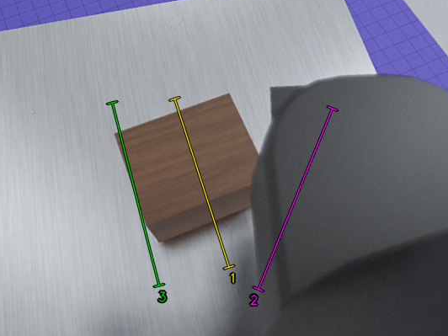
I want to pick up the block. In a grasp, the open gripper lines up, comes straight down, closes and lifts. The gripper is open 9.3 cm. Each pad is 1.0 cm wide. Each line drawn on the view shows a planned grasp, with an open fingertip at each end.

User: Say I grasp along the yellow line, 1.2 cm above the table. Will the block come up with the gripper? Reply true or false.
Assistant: true
